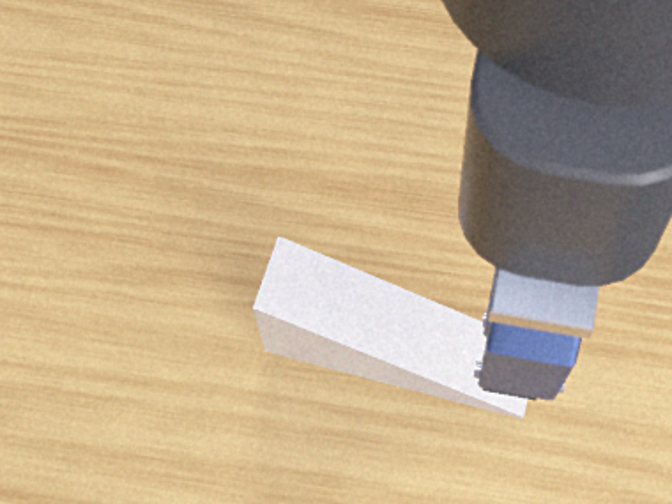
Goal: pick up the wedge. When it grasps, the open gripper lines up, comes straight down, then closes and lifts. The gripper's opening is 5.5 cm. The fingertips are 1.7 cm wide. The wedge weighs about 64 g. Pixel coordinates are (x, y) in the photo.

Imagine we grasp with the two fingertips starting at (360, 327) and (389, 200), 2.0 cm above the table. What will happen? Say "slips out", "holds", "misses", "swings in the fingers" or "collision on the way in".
collision on the way in
